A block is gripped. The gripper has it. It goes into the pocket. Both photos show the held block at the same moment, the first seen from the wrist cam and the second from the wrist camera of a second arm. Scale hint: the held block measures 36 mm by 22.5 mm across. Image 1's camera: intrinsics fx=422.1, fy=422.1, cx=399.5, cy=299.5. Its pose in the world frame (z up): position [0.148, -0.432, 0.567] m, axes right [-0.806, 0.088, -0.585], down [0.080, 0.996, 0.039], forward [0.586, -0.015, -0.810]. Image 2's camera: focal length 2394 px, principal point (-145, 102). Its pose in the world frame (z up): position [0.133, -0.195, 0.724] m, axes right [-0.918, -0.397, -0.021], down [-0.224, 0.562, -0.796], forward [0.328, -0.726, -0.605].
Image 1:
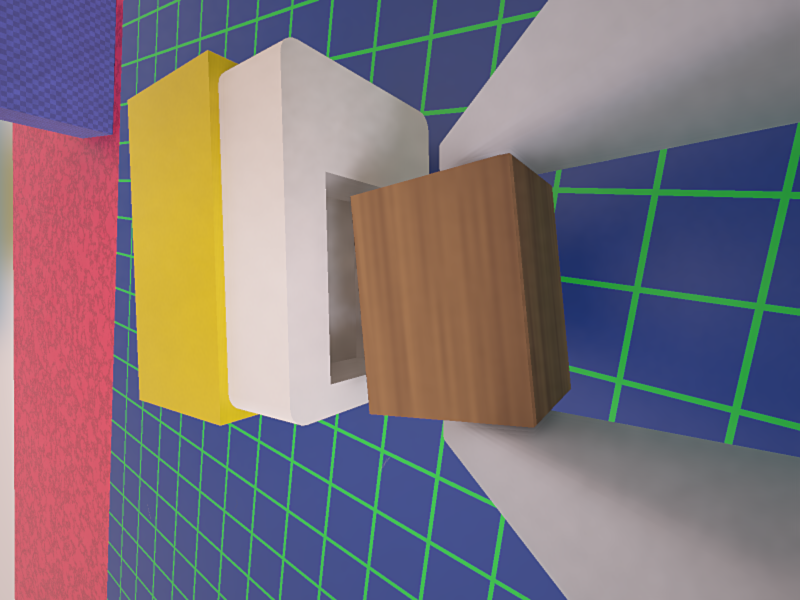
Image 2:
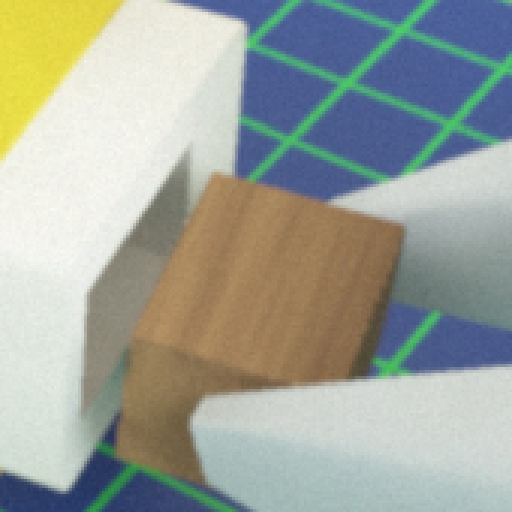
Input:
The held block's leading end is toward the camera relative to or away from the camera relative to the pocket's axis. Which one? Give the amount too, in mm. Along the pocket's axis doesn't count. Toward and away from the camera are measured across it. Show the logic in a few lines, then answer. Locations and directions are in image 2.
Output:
Image 2: leading end at (164, 310), pocket at (137, 277)
Image 1: leading end at (396, 302), pocket at (371, 279)
Let g be the gap along the axis, d the offset away from image 2's camera, and s the offset downward in image 2
s ≈ 3.2 mm
In image 2 it looks 4.8 mm out along the axis: 0.96 g + 0.26 d = 4.8
In image 1 it looks 4.4 mm across the axis (down is positive): -0.71 d + 0.7 s = 4.4
Solving: g = 5.8 mm, d = -3.0 mm
=> Toward, 3.0 mm
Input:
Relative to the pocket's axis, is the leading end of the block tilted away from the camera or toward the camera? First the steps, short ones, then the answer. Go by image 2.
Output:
If it were straight, the block would be seen about 76° from end-on
It's seen about 81° from end-on
Its rear end leans 81 - 76 = 5° away from the camera, so its leading end points toward the camera
=> Toward
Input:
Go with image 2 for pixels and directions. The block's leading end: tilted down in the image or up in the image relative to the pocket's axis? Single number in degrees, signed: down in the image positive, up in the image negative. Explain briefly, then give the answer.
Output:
Leading end at (164, 310)
20 mm back along its center line: (307, 354)
If it were straight, that would be at (304, 356)
The difference has a component of 3.4 px up in the image
At about 7.52 px/mm, that's 3.4 / 7.52 = 0.5 mm
Its rear end leans asin(0.5 / 20) = 1° that way, so its leading end points down in the image
=> 1
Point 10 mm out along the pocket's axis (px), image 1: (413, 277)
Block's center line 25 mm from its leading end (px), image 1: (530, 289)
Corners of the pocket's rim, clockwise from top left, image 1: (325, 171), (403, 193), (406, 363), (330, 384)
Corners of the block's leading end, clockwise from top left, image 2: (212, 169), (194, 289), (114, 456), (130, 334)
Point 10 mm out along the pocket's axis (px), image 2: (205, 299)
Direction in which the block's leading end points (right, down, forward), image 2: [-0.92, -0.26, 0.30]
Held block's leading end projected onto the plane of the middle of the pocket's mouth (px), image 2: (124, 297)
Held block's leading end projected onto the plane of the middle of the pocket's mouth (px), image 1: (372, 301)
